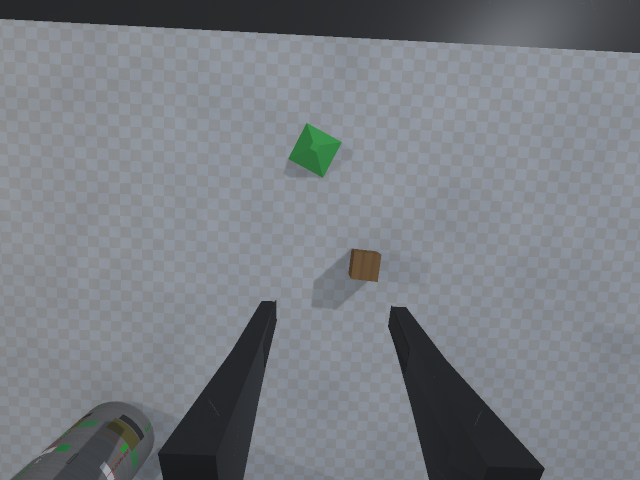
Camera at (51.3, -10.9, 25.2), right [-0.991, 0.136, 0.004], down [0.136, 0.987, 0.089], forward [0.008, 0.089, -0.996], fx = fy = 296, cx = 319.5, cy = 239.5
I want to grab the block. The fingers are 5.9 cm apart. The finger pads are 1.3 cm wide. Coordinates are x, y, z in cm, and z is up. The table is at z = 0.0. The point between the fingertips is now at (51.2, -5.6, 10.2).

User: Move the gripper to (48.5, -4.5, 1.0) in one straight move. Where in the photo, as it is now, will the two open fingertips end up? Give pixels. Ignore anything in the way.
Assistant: (326, 282) and (397, 286)

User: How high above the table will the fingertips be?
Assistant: 1.0 cm

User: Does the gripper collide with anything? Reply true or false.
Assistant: false
